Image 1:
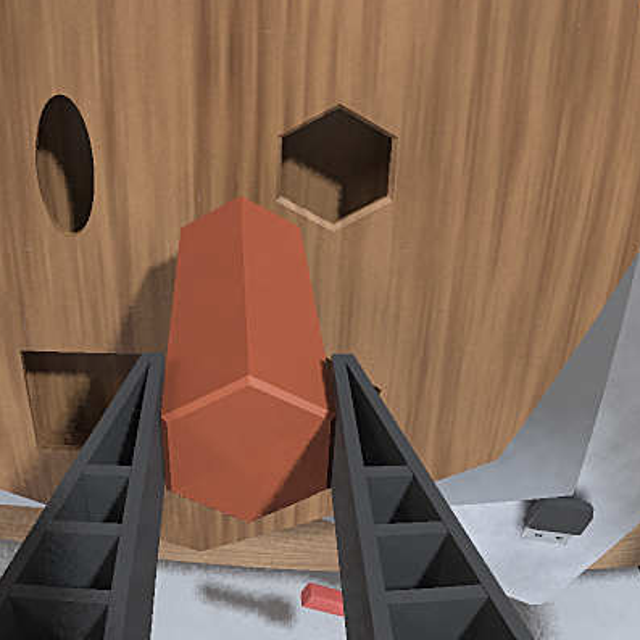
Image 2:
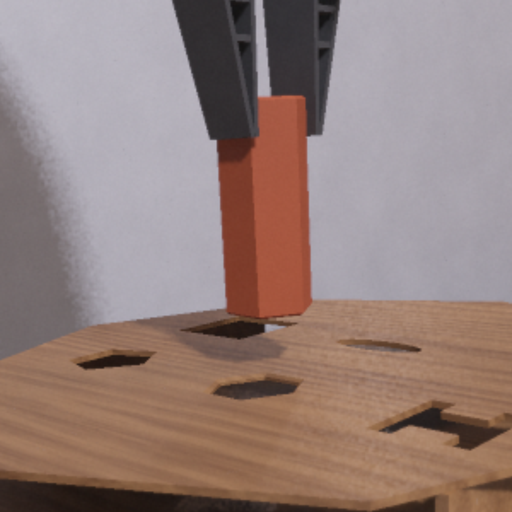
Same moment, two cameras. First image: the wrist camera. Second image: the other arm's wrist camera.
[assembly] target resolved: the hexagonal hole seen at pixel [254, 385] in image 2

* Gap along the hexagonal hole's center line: 16.2 mm
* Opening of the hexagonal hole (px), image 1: (336, 169)
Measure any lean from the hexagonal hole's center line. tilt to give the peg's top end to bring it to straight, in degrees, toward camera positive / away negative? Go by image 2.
-2°
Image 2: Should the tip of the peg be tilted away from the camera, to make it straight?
No
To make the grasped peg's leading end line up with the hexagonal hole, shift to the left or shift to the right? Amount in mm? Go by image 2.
5.5 mm left
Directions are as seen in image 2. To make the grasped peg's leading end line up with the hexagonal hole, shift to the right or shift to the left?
Left
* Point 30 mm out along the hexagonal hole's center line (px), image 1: (354, 237)
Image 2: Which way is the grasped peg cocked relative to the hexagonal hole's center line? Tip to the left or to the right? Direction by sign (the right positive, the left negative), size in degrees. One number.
-1
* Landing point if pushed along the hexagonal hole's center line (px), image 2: (273, 365)
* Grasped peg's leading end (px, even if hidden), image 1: (240, 256)
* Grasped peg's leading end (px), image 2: (270, 310)
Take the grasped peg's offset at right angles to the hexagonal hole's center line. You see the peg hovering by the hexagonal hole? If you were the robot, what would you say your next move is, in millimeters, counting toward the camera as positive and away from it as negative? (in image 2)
+21.6 mm
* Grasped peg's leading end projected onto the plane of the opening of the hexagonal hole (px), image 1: (240, 218)
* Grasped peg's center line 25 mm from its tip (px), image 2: (266, 221)
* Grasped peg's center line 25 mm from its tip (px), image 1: (243, 325)
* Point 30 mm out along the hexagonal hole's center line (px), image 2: (247, 273)
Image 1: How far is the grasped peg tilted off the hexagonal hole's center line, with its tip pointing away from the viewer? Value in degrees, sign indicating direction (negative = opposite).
+2
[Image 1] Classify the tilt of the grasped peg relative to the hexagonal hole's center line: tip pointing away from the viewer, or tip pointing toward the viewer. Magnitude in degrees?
2° away
